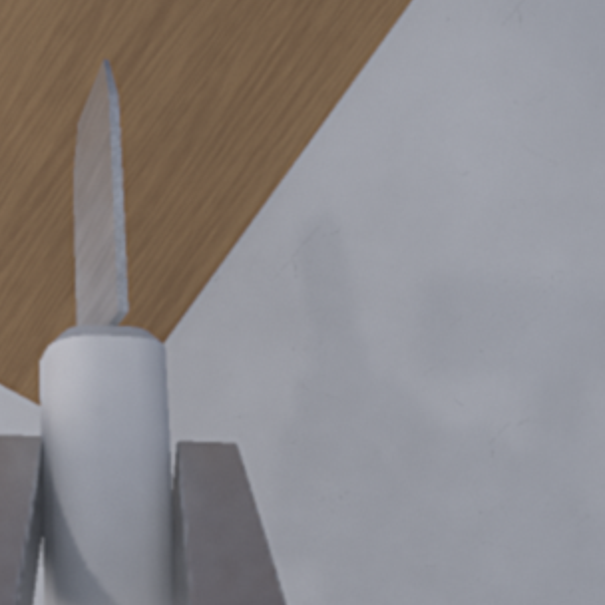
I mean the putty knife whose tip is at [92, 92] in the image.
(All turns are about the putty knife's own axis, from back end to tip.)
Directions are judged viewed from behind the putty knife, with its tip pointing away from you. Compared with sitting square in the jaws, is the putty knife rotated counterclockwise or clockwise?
clockwise
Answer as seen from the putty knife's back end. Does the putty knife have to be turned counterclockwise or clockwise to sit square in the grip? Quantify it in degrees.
counterclockwise, 13°
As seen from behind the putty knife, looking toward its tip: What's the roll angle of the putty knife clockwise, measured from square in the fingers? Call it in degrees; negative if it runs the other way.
13
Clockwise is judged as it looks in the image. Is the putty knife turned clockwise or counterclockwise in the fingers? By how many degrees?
clockwise, 13°
